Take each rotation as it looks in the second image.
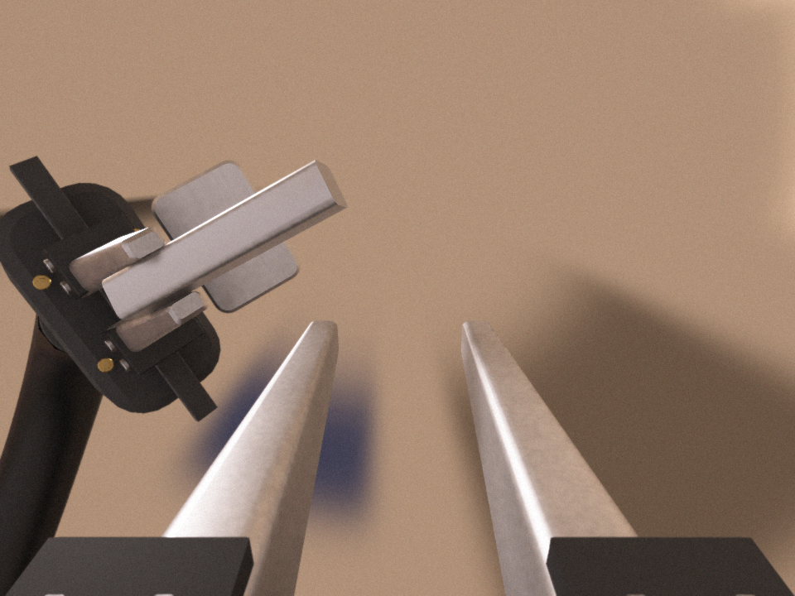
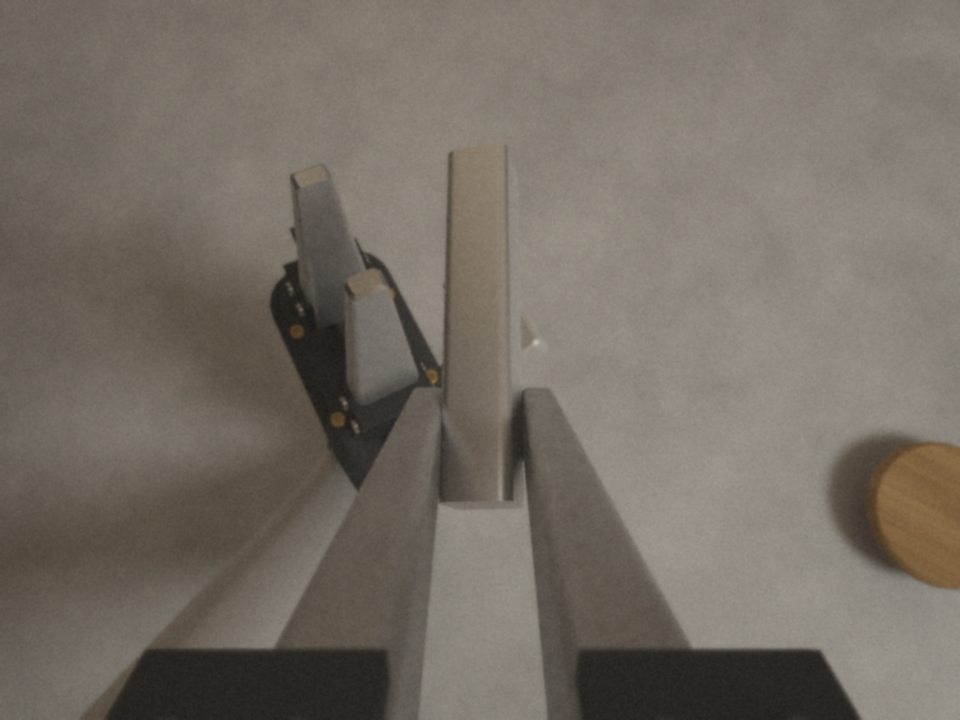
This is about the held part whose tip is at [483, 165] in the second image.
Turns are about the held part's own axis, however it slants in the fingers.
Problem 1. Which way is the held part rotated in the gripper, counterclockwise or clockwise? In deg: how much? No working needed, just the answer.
15.1 deg counterclockwise
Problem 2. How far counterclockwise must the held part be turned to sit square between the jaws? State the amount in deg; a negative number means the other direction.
-15.1
